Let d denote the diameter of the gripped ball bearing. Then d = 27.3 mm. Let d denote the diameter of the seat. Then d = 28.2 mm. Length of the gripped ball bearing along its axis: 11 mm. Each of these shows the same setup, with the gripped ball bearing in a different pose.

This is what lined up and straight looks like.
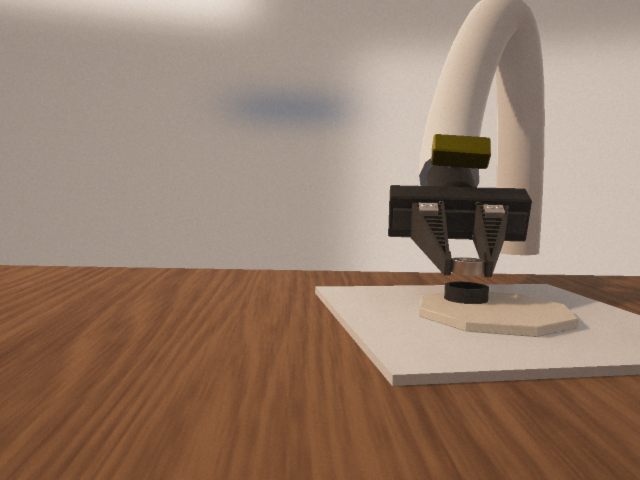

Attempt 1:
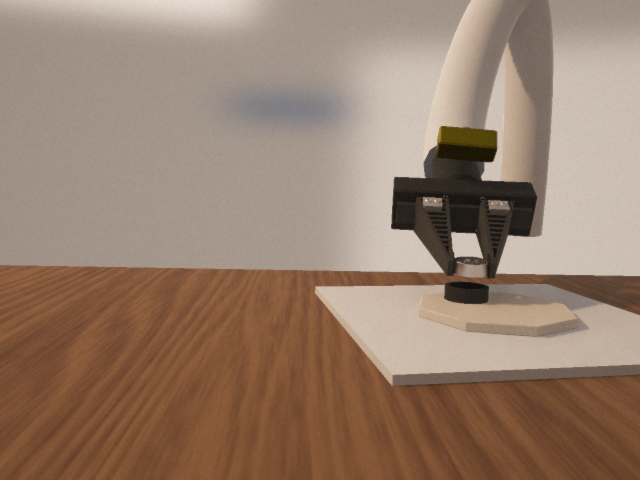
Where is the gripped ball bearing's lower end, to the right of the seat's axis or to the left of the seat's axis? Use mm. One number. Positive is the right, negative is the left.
2.4
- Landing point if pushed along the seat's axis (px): (469, 285)
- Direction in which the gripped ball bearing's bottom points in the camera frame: [-0.02, 0.97, 0.23]

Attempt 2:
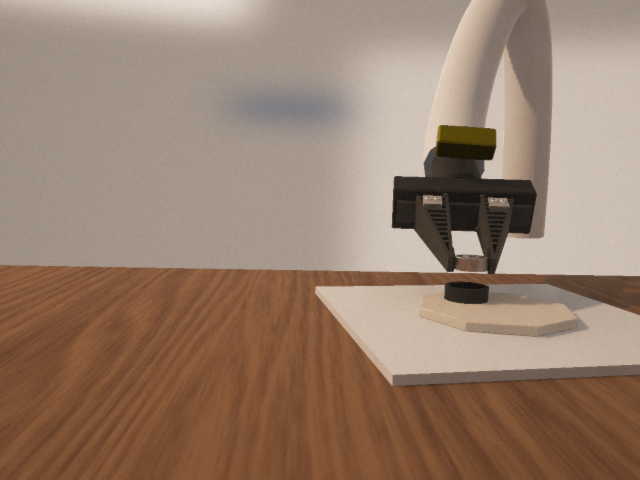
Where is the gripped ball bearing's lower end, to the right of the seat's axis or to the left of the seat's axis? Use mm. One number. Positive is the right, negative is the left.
2.3
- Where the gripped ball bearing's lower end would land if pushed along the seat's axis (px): (469, 285)
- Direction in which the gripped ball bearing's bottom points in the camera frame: [-0.03, 0.99, 0.12]

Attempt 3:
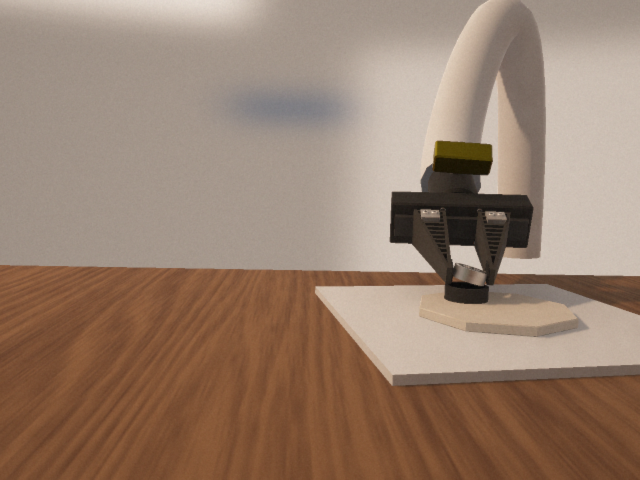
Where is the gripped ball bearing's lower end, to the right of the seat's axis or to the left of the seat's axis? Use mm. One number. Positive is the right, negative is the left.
0.4
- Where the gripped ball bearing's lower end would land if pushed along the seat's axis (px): (467, 285)
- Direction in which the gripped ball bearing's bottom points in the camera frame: [-0.28, 0.95, 0.13]

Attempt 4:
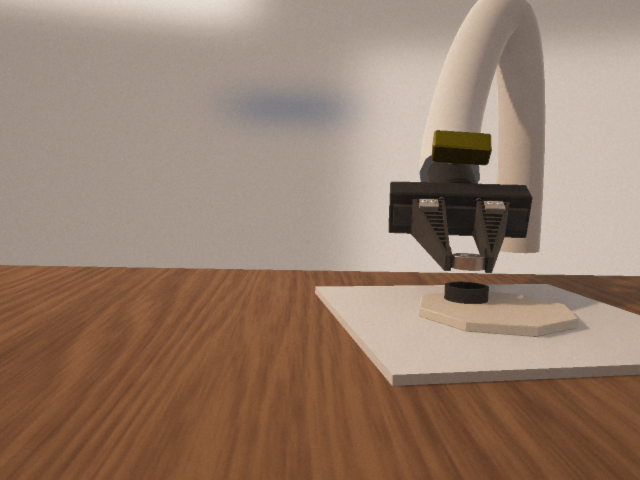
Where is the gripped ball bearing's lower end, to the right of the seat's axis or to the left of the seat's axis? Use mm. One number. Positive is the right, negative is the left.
0.1
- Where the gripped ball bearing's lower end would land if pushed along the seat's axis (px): (466, 285)
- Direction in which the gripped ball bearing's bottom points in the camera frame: [-0.03, 0.99, 0.11]

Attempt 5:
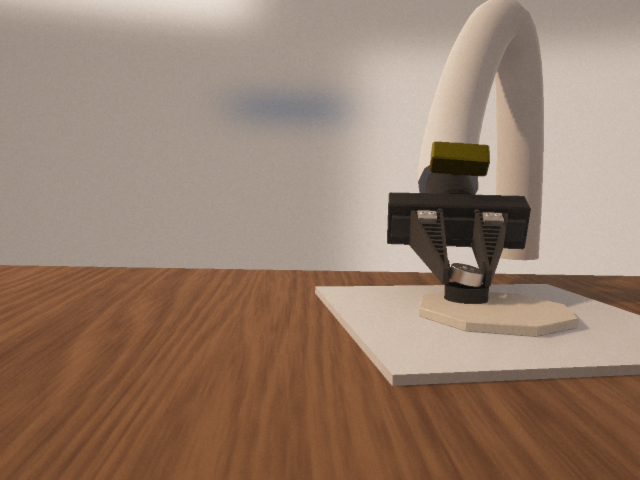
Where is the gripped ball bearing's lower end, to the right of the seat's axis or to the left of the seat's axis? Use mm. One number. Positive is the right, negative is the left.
-1.7
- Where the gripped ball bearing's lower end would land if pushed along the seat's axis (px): (464, 285)
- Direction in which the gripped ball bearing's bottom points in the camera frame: [-0.19, 0.96, 0.22]

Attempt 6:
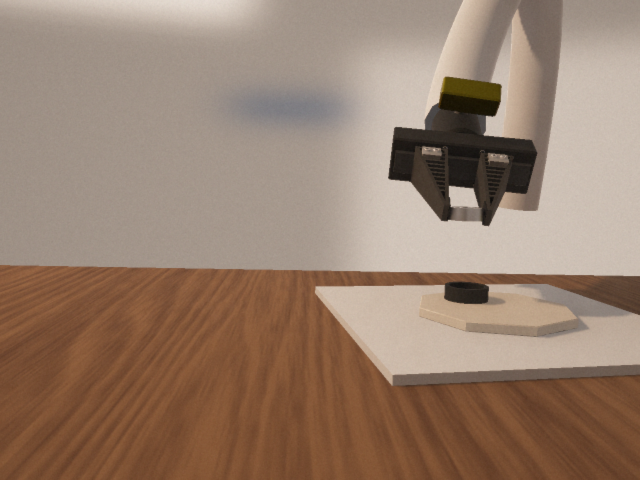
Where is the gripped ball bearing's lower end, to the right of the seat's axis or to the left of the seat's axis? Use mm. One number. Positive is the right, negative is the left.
-3.6
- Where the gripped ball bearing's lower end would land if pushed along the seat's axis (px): (462, 285)
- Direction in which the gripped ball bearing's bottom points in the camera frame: [-0.03, 0.99, 0.11]

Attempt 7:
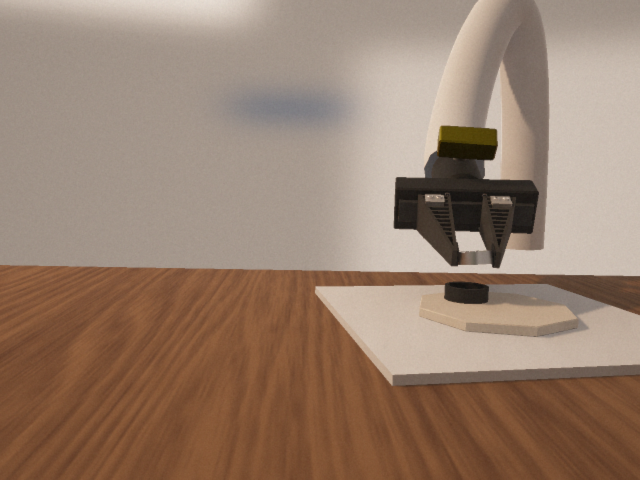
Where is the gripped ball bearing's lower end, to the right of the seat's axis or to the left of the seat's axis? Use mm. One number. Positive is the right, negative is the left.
6.0
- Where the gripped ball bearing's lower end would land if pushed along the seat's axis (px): (474, 286)
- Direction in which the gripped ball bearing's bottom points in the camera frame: [0.05, 1.00, -0.01]
